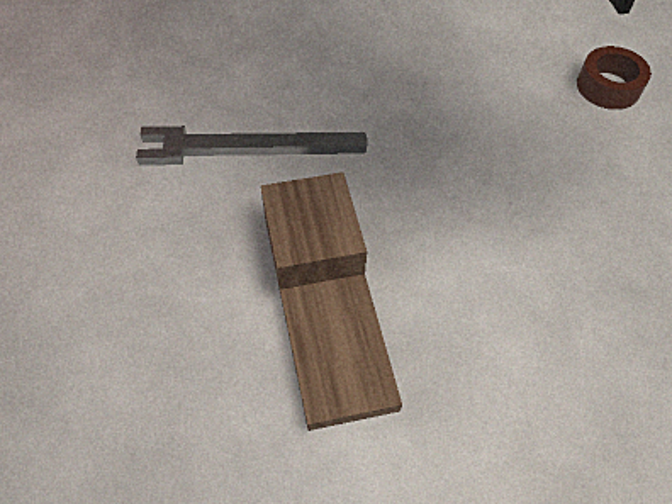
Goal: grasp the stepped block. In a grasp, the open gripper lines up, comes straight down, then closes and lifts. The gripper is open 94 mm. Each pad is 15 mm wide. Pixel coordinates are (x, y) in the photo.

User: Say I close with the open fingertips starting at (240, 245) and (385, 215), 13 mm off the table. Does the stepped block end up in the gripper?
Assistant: Yes.
